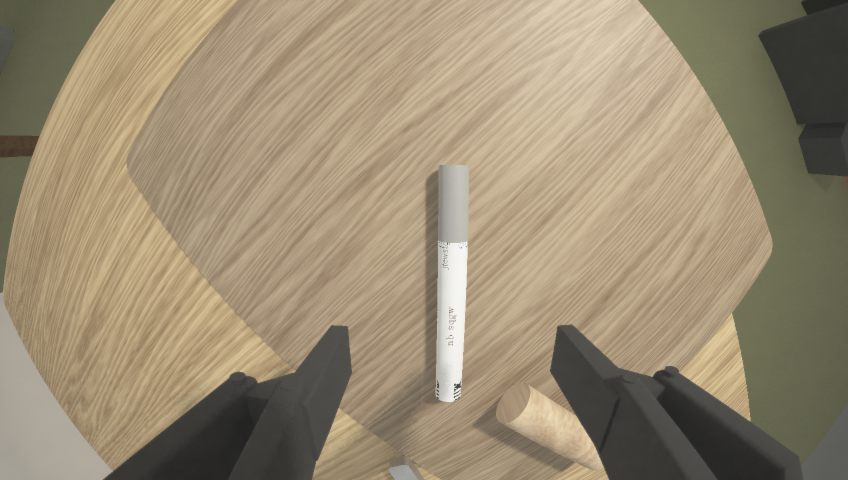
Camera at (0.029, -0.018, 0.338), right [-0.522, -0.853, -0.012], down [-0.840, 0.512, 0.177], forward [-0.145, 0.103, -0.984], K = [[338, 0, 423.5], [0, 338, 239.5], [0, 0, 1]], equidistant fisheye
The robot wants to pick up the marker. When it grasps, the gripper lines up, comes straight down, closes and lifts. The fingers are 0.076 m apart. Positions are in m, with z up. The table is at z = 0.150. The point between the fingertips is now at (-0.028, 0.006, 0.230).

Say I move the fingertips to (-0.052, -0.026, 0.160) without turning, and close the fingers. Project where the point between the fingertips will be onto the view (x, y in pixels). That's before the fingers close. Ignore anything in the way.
(515, 296)

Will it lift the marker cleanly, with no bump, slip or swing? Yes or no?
No

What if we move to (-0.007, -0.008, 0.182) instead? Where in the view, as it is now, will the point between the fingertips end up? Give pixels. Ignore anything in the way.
(450, 256)
